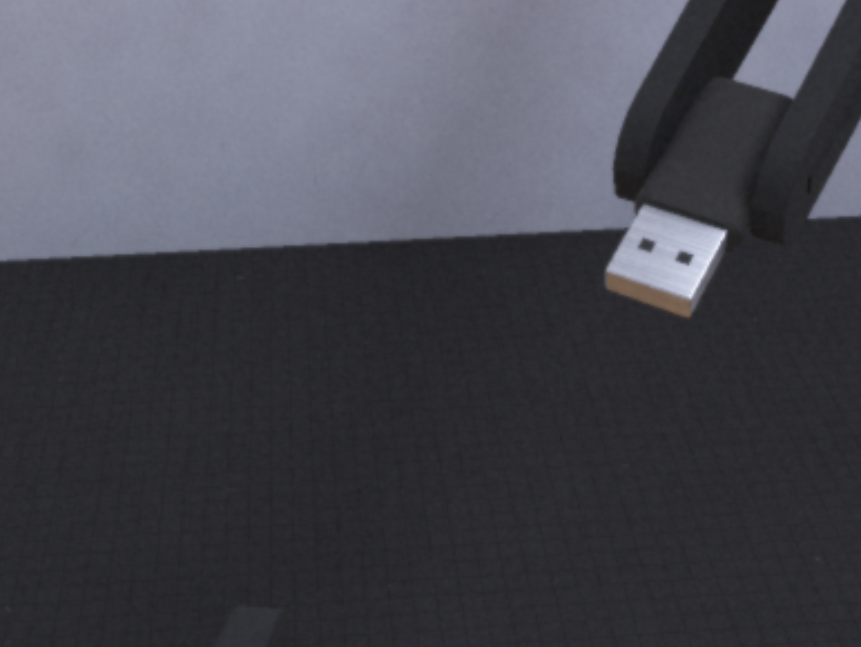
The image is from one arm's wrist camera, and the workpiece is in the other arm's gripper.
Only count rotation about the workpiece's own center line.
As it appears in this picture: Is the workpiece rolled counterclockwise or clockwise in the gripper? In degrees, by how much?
clockwise, 3°
